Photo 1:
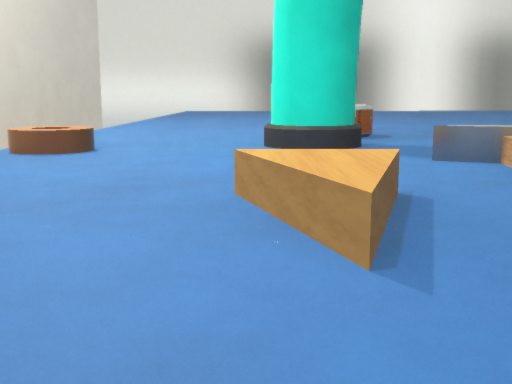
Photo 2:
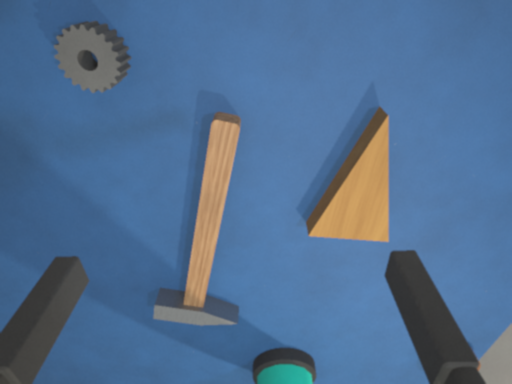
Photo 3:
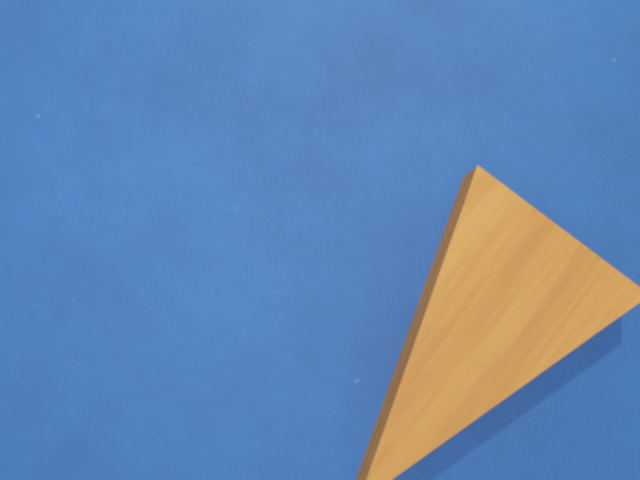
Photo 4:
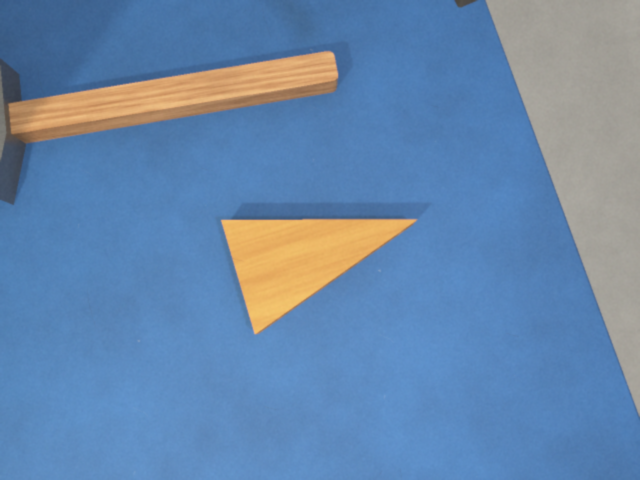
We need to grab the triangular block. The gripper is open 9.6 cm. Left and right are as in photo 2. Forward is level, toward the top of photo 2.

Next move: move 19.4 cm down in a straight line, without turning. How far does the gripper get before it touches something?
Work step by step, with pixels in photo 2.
Path of the gripper's tip: (234, 266) to (249, 89)
Height above the table: 18.5 cm to -0.9 cm
After 18.7 cm, a finger hits the table at (311, 84).
Answer: About 18.7 cm
